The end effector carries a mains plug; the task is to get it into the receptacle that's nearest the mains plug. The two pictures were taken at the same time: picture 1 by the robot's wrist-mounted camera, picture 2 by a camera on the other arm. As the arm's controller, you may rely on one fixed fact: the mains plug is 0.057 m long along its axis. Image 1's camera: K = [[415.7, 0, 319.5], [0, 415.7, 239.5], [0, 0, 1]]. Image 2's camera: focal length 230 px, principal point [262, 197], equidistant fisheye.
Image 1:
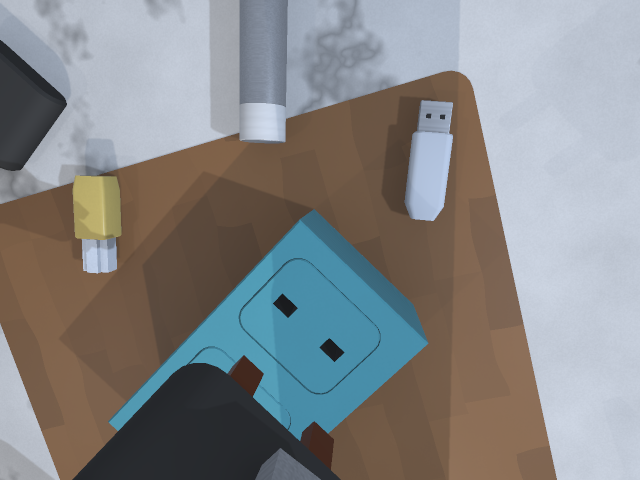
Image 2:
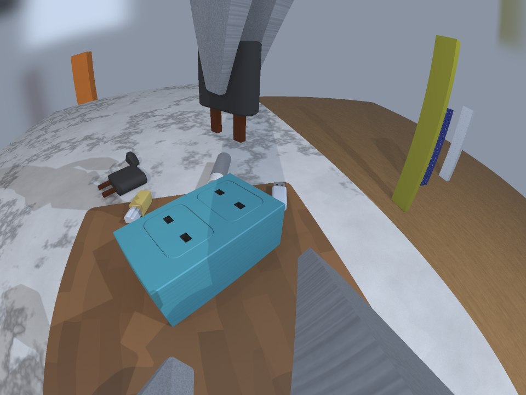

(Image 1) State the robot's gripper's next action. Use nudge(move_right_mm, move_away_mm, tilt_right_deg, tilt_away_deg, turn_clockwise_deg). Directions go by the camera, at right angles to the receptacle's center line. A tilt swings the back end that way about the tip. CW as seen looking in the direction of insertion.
nudge(-0.2, 0.5, 0, 0, 0)
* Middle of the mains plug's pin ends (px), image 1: [283, 401]
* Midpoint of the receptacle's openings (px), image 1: [308, 328]
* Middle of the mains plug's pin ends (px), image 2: [227, 136]
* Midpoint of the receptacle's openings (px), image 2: [229, 198]
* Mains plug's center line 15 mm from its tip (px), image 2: [226, 112]
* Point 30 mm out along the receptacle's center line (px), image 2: [227, 161]
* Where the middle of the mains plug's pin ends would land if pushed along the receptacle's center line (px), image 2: [229, 198]
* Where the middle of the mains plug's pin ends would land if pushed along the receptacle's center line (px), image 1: [309, 326]
